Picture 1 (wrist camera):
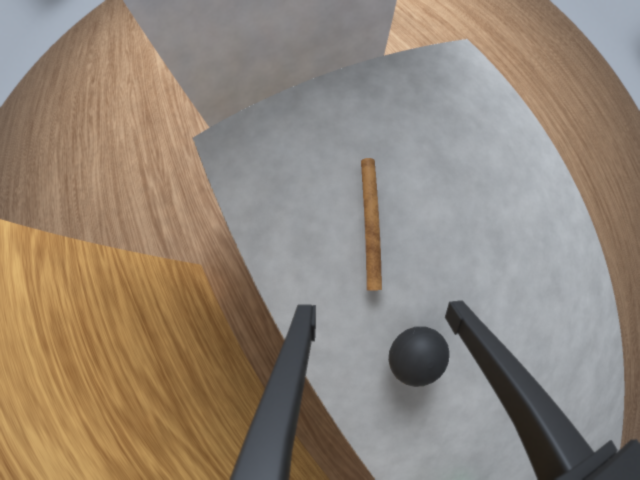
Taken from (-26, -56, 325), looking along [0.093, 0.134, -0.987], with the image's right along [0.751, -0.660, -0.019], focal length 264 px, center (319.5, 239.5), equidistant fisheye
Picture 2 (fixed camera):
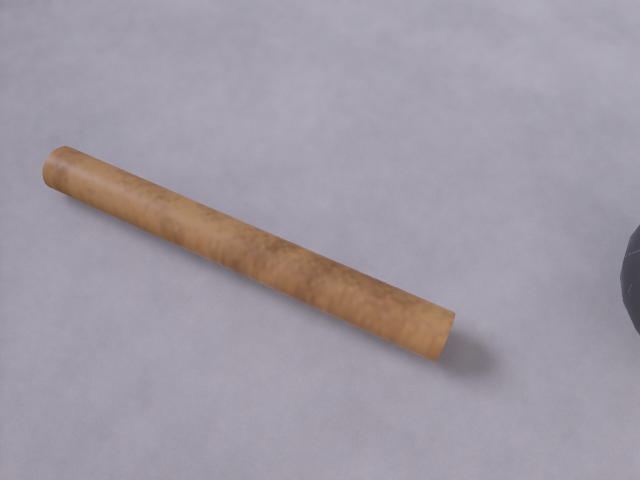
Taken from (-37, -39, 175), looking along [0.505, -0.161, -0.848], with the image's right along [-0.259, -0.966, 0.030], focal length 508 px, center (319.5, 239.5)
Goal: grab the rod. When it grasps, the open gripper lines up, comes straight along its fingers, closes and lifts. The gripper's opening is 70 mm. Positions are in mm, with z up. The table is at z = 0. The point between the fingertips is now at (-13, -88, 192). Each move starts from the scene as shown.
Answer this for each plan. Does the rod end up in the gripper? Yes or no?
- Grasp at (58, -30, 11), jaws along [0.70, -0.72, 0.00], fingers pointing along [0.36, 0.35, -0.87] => Yes
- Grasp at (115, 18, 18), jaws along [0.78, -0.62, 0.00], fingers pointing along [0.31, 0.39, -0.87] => No
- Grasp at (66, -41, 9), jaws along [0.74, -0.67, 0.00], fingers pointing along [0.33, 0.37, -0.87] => Yes
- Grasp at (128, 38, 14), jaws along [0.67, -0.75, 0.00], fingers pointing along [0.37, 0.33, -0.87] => No
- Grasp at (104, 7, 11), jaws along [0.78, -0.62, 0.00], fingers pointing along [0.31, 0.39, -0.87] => Yes
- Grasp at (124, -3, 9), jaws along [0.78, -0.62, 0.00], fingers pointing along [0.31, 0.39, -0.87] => Yes
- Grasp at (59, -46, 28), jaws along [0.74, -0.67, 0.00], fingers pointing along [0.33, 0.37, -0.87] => No
